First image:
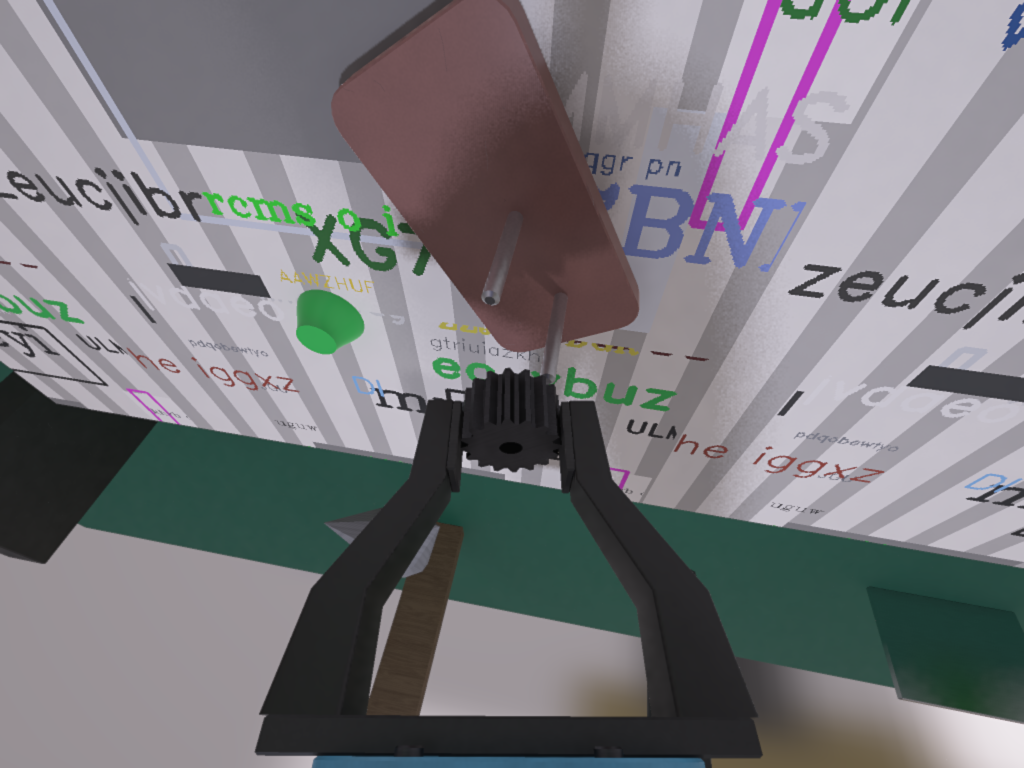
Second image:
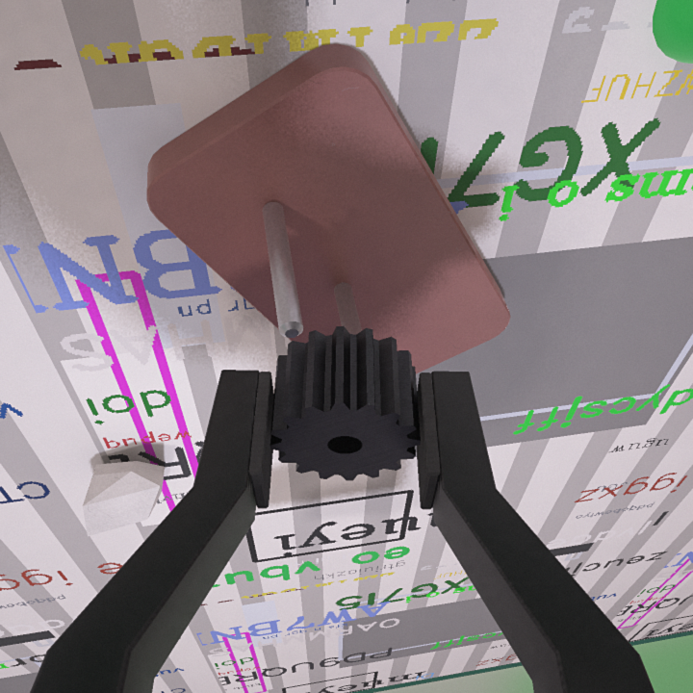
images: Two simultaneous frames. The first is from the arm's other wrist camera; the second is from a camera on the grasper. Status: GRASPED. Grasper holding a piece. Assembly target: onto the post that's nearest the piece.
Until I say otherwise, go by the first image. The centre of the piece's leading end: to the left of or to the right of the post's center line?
Left

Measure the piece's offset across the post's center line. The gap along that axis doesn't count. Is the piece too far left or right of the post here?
left

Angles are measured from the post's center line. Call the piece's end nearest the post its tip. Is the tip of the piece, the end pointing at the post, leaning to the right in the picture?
No

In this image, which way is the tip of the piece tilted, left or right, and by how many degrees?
Left, 10 degrees

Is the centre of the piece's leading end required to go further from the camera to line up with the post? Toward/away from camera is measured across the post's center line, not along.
Yes

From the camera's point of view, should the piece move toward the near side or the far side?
Toward the far side.

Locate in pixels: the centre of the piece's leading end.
(511, 398)

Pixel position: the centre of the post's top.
(546, 381)

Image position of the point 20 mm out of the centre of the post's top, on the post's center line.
(538, 431)

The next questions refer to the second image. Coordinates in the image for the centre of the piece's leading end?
(345, 371)

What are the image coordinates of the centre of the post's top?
(291, 333)

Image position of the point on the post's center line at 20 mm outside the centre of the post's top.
(303, 408)

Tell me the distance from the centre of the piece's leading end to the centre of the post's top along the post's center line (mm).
10.6 mm

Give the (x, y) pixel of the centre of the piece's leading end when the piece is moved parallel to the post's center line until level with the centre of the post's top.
(337, 334)

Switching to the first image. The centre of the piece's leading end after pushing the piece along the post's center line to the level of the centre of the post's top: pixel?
(516, 373)
